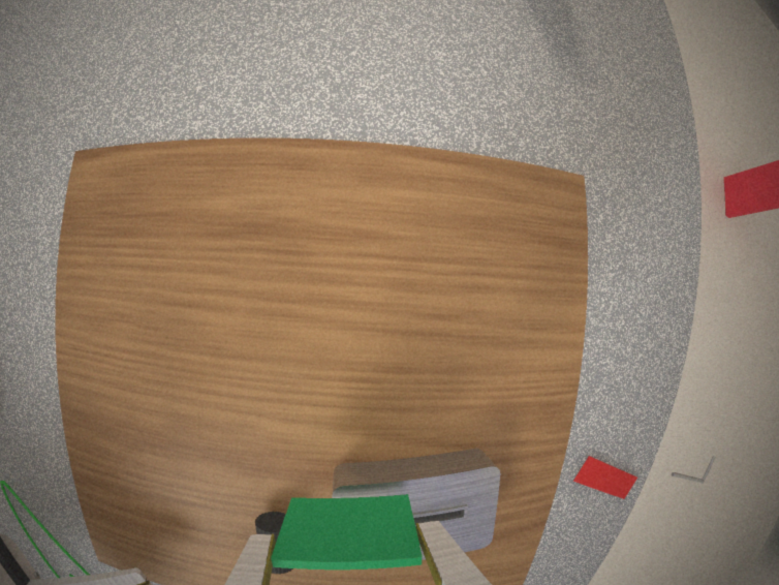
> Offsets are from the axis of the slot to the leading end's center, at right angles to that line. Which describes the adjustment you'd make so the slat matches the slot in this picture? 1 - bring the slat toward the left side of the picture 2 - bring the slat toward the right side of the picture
2

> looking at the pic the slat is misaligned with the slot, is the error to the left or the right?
to the left

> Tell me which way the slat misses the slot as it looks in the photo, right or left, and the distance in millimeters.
Left, 25 millimeters

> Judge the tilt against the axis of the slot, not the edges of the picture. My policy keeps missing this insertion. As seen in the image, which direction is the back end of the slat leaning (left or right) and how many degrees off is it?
Left, 3 degrees

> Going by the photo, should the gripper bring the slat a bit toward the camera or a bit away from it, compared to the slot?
A bit away from the camera, 20 mm.

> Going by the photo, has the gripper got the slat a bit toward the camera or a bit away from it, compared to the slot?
A bit toward the camera, 20 mm.

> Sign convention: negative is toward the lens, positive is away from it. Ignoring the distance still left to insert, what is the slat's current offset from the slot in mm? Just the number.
-20
